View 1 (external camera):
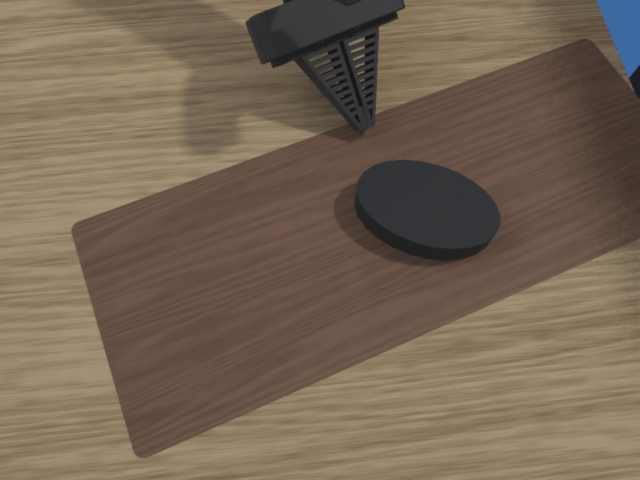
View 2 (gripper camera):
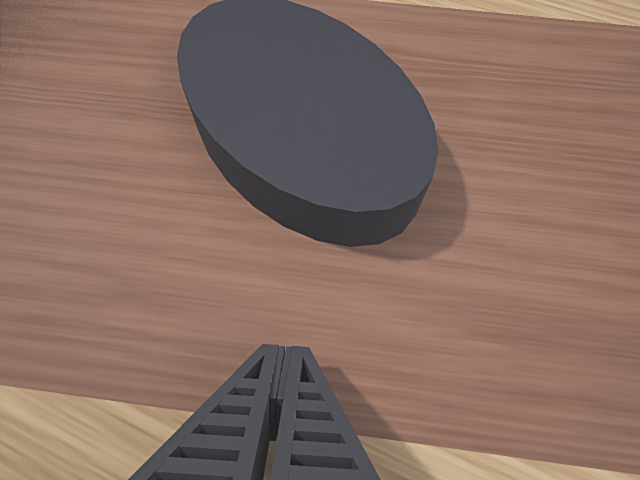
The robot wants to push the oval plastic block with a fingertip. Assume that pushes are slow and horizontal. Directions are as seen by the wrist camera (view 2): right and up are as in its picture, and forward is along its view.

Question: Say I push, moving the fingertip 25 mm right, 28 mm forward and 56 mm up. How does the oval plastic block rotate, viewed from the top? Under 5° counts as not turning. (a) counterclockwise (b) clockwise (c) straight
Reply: a

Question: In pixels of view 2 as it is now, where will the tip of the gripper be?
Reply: (358, 193)

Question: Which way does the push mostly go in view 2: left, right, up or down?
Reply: up

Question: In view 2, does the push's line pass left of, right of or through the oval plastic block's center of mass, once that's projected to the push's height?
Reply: Right of it

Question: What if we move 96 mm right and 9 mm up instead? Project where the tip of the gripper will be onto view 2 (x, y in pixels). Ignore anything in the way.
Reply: (601, 335)

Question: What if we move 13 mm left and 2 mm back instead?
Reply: (242, 368)
